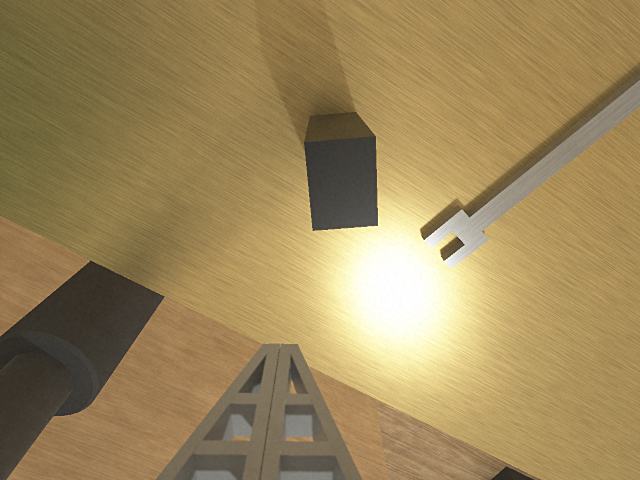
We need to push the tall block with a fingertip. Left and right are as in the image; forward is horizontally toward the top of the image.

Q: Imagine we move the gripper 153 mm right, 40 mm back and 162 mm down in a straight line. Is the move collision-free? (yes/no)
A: yes
